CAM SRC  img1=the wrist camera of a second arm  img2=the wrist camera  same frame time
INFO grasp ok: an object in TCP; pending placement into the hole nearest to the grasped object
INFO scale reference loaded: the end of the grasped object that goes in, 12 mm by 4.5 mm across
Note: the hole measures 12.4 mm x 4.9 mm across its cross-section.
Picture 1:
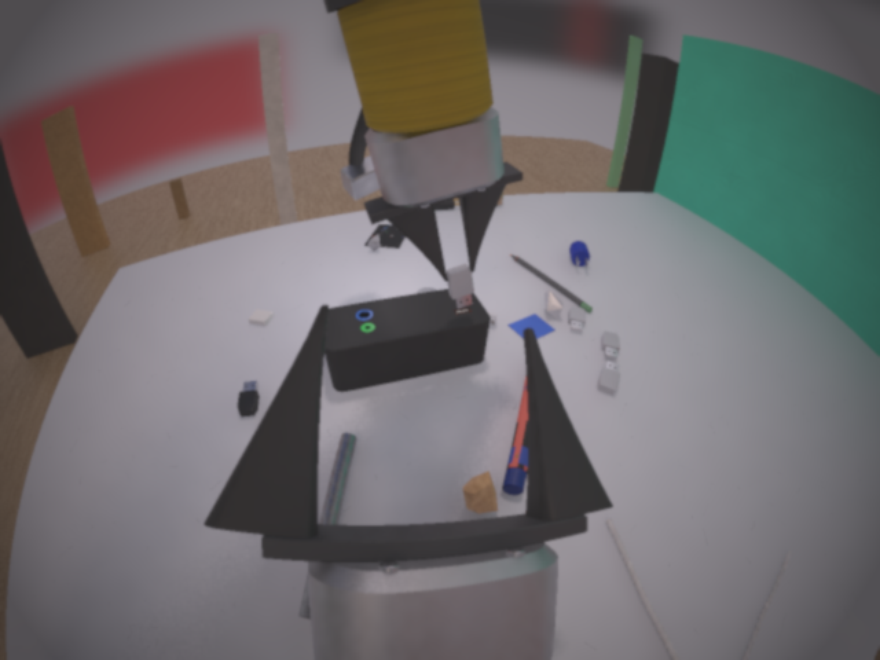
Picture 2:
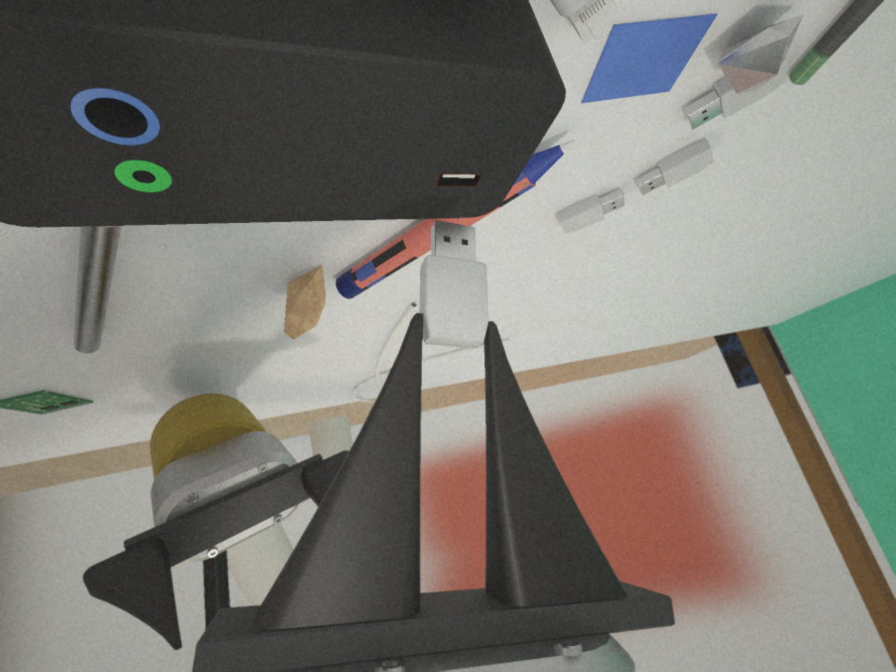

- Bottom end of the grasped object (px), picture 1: x=463, y=304
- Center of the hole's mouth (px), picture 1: x=462, y=310
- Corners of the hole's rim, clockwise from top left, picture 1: x=454, y=310, x=468, y=307, x=471, y=311, x=456, y=313
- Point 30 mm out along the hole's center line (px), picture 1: x=465, y=278
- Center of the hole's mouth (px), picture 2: x=458, y=180
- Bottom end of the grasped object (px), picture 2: x=453, y=227
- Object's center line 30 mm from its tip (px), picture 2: x=453, y=325
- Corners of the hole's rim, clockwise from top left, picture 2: x=440, y=174, x=481, y=174, x=475, y=186, x=436, y=185
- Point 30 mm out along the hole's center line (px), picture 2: x=486, y=273
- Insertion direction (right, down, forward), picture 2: [-0.24, -0.92, 0.31]
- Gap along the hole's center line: 11 mm
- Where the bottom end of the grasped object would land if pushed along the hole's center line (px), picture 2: x=444, y=195
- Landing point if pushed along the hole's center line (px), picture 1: x=462, y=316
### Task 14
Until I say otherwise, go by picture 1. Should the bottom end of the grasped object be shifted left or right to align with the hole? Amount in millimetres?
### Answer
Left, 1 mm
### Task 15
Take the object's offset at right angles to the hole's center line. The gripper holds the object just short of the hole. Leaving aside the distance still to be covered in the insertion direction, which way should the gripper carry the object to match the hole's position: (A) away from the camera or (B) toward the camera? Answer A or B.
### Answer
A
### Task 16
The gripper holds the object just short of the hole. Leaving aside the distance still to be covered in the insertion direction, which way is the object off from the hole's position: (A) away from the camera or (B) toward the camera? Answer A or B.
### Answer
B
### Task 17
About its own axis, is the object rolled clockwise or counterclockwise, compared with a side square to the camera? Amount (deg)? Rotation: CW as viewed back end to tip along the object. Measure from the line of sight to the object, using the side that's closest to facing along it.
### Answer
Unclear from this view: somewhere between 6° counterclockwise and 42° counterclockwise. A closer look or another angle would help.
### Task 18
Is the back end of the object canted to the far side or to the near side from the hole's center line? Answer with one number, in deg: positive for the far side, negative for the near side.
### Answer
-9
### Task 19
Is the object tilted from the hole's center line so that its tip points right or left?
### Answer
Right
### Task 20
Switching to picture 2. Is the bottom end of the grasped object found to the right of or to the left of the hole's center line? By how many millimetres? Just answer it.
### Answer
Left, 5 mm
